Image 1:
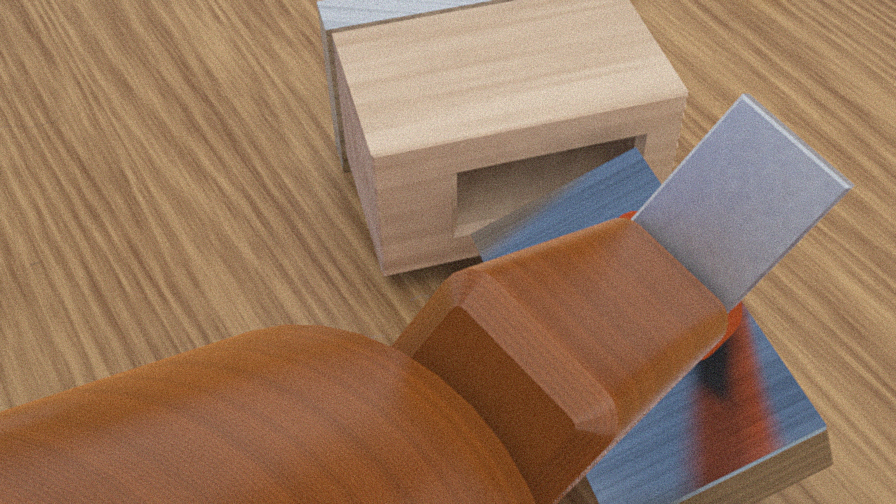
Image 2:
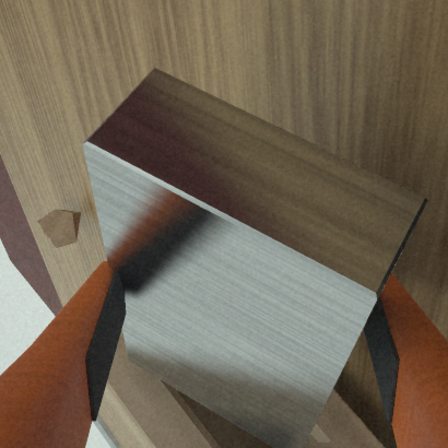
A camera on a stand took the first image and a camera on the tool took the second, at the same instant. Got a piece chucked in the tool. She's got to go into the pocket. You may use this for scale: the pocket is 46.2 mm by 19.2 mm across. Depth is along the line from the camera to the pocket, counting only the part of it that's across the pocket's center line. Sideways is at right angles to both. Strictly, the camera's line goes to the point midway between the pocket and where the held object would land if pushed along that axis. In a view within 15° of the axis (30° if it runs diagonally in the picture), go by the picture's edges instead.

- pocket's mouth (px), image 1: [548, 186]
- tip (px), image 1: [561, 210]
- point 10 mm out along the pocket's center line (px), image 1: [561, 215]
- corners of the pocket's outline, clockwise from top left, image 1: [458, 178], [639, 140], [630, 195], [459, 231]
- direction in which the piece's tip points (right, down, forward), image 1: [-0.31, -0.69, 0.65]
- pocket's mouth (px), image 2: [228, 389]
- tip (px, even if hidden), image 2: [229, 378]
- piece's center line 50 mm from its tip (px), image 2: [241, 281]
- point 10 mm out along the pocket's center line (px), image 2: [232, 376]
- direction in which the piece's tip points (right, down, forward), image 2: [-0.07, 0.56, 0.82]
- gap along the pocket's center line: 9.2 mm
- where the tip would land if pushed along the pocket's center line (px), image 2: [225, 390]
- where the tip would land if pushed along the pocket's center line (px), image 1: [549, 184]
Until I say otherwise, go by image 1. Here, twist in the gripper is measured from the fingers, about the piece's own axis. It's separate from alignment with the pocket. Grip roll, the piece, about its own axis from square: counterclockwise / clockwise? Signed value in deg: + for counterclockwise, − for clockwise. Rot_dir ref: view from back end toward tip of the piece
-30
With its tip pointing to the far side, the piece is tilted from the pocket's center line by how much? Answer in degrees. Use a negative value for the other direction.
1
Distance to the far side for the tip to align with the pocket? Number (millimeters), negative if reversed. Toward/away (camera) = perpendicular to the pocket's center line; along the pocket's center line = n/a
0.5
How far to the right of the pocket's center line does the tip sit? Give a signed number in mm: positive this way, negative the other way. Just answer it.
0.5
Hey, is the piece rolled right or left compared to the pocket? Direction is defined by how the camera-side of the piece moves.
left
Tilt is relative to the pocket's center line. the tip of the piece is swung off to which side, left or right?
left
